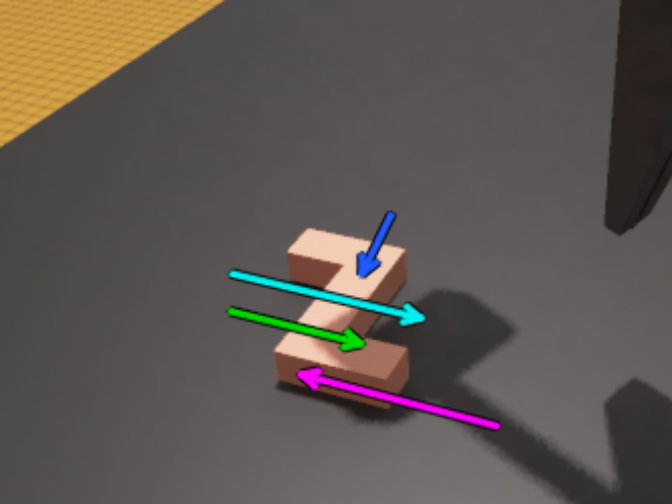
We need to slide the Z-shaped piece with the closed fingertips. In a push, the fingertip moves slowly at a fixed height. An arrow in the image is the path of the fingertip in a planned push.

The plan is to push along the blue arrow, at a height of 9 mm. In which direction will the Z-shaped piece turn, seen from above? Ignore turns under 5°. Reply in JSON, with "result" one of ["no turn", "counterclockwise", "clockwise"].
{"result": "no turn"}
